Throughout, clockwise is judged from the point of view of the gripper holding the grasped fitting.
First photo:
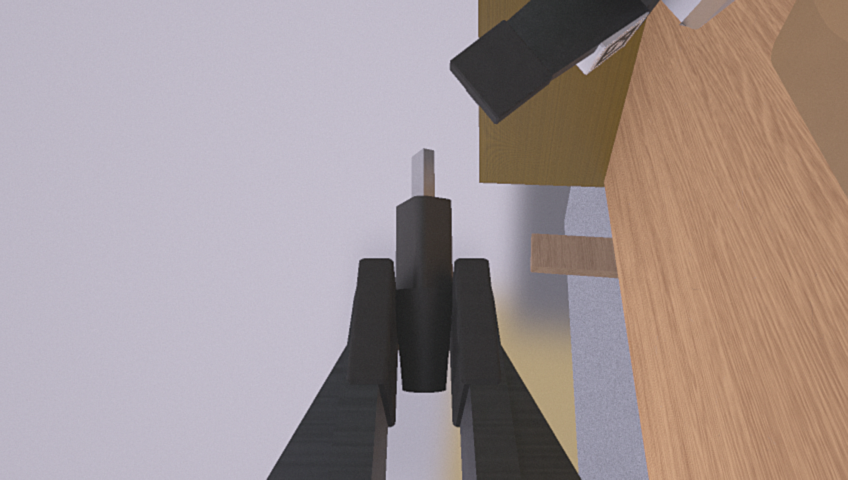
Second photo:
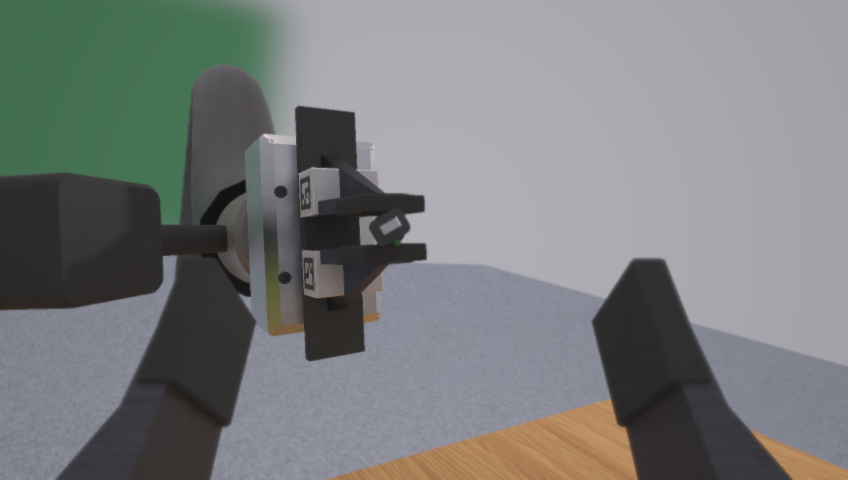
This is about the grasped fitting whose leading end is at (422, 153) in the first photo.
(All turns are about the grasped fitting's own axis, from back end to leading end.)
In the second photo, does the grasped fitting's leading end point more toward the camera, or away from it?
toward
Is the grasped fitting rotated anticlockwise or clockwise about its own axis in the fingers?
clockwise
